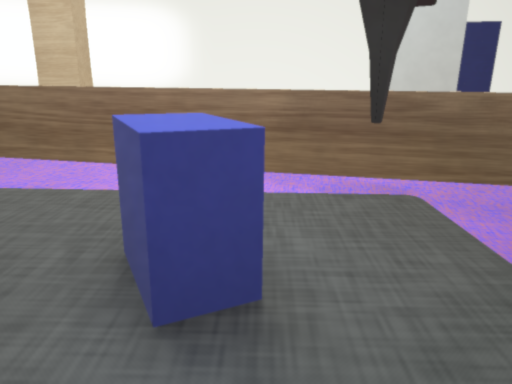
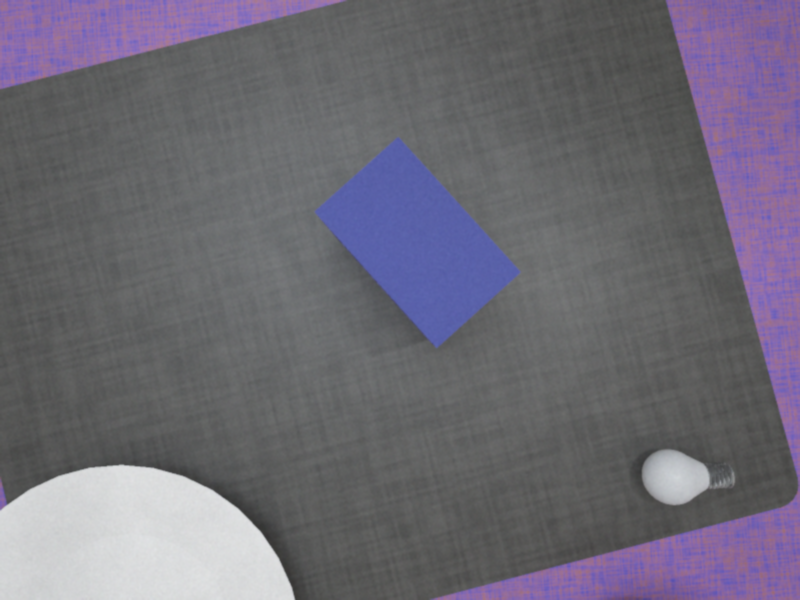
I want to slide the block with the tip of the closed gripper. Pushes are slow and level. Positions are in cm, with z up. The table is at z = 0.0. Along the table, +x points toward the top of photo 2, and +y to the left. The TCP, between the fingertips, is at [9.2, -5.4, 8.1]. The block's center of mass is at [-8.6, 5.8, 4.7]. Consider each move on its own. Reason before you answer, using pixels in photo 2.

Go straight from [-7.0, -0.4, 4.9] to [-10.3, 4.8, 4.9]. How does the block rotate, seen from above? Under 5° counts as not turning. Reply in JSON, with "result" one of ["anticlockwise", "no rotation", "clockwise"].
Center of mass: [415, 251]
Path: [517, 226] to [432, 279]
Looking along the push, its line passes 2.0 cm left of the center of mass.
Pushing on the left turns it clockwise.
Answer: {"result": "clockwise"}

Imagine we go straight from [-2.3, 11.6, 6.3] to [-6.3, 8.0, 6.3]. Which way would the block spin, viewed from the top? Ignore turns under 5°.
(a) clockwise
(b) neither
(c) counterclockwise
Center of mass: [415, 251]
Path: [317, 142] to [378, 210]
Looking along the push, its line passes 0.1 cm right of the center of mass.
That leaves almost no lever to turn it.
Answer: b

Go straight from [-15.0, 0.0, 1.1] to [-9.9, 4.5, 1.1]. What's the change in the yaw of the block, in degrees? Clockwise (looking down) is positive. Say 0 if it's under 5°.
Center of mass: [415, 251]
Path: [501, 353] to [433, 277]
Looking along the push, its line passes 0.1 cm right of the center of mass.
That leaves almost no lever to turn it.
Answer: 0
